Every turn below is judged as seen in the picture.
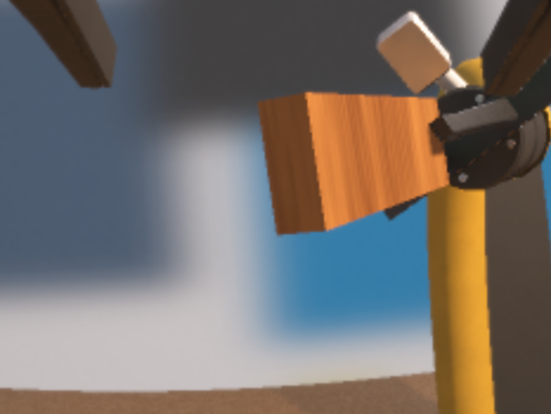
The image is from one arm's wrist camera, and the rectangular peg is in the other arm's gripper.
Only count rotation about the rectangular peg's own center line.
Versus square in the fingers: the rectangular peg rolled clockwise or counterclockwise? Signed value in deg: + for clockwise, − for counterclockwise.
+27
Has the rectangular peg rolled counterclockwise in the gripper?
No
